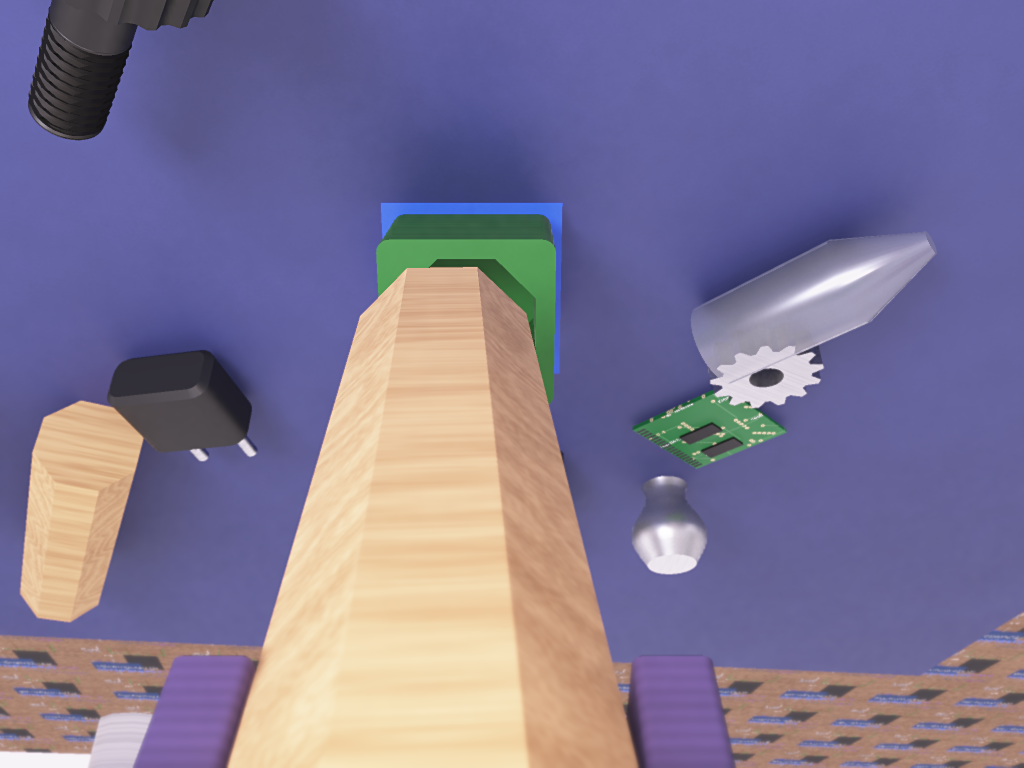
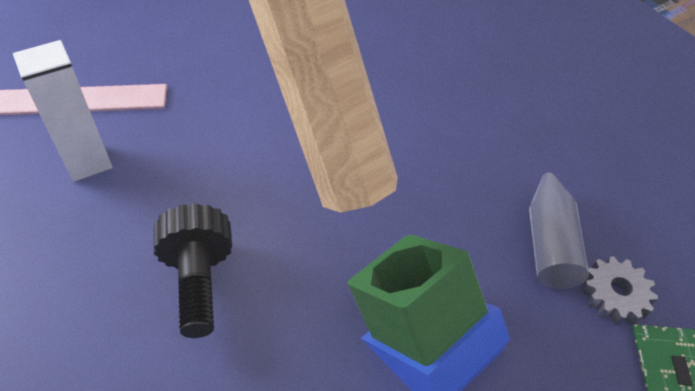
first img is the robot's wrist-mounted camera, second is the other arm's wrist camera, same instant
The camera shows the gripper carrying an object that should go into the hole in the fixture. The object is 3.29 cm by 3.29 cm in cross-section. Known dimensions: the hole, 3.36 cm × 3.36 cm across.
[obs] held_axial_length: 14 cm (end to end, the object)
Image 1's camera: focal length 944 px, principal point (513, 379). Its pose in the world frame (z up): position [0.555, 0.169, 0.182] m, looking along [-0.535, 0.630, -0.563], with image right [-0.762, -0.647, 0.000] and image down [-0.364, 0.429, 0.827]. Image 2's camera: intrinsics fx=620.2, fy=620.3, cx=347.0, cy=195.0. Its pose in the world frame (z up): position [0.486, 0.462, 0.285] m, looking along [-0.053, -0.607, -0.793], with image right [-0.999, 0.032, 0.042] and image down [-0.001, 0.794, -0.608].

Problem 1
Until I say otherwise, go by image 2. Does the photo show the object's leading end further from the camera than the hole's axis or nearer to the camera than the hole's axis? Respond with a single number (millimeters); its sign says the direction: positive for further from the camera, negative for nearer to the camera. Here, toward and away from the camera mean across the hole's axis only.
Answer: 6
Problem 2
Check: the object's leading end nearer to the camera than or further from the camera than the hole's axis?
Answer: further
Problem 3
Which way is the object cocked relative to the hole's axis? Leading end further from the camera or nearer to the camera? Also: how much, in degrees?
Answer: 1° nearer
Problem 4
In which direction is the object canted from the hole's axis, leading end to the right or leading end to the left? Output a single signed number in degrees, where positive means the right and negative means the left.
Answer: -4
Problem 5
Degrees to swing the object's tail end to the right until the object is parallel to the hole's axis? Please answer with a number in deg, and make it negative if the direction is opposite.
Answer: -4
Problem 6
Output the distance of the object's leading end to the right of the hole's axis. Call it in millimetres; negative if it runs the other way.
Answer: -6
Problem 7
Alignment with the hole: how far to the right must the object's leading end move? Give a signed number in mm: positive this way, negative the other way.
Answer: 6
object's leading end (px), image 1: (444, 347)
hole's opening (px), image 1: (467, 326)
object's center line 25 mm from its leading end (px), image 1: (443, 394)
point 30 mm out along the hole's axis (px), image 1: (461, 367)
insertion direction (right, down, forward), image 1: [0.00, -0.35, 0.94]
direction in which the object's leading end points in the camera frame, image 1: [-0.06, -0.37, 0.93]
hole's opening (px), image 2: (406, 268)
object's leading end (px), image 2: (360, 192)
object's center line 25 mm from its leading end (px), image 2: (343, 140)
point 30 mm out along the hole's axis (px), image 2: (384, 213)
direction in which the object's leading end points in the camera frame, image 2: [0.30, 0.87, 0.39]
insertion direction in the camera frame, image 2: [0.35, 0.85, 0.40]
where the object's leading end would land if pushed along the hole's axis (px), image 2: (391, 266)
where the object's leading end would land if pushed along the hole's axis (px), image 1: (456, 293)
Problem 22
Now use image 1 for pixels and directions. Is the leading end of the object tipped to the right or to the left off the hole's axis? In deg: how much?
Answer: 4° left
